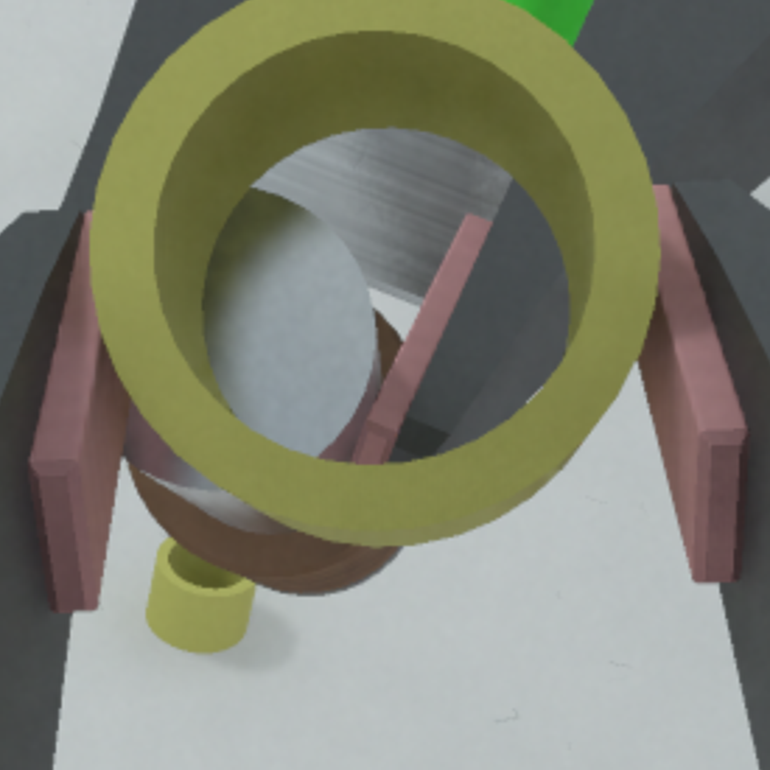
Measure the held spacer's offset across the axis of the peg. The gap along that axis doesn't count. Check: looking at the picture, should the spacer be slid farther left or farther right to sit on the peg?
Farther left
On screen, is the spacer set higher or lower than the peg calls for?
higher
